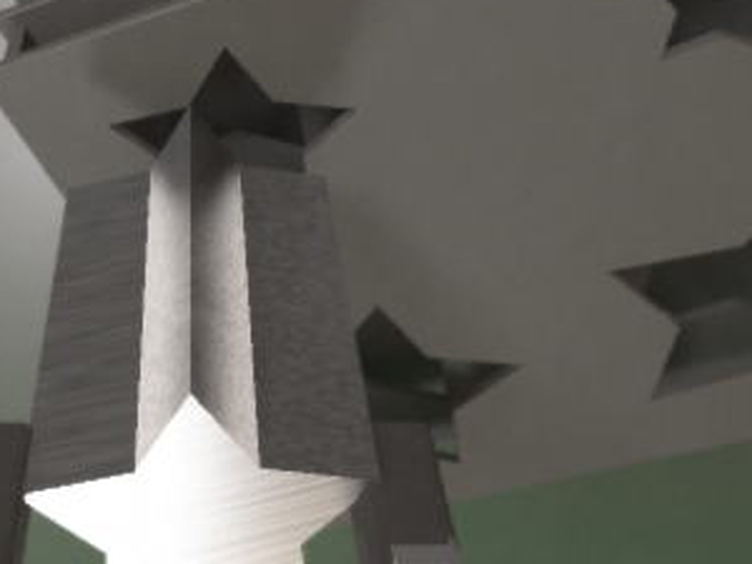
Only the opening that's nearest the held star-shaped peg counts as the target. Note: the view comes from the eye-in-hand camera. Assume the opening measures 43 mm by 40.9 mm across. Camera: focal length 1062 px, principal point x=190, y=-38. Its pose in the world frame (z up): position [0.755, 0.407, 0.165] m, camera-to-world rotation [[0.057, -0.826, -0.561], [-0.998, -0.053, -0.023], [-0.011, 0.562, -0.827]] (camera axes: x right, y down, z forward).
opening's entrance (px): x=234, y=147
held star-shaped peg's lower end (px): x=198, y=215
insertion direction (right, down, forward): [0.01, -0.56, 0.83]
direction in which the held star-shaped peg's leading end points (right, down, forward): [0.00, -0.44, 0.90]
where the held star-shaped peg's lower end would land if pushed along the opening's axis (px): x=199, y=155
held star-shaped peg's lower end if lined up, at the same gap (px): x=236, y=207

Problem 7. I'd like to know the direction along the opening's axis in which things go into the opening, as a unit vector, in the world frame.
[0.00, 0.00, -1.00]

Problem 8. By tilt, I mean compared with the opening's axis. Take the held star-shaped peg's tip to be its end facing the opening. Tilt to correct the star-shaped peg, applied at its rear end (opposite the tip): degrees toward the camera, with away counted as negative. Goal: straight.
-8°

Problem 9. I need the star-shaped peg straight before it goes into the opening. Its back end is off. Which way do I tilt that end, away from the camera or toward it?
Away from the camera.

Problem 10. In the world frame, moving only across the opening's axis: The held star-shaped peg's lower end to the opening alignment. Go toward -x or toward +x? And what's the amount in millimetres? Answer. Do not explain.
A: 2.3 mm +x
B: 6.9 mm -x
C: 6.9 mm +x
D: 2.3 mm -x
A

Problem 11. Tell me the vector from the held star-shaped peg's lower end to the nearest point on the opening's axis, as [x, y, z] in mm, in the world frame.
[2.3, -6.1, 0.0]

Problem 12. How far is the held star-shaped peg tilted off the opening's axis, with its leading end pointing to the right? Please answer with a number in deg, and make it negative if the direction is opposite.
-1

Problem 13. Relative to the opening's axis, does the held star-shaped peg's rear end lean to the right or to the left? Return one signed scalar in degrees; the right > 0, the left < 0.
1

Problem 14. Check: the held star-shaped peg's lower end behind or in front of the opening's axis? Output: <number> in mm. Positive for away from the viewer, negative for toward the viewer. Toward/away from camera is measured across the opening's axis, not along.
1.8

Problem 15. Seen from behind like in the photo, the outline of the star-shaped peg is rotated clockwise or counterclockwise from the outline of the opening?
clockwise
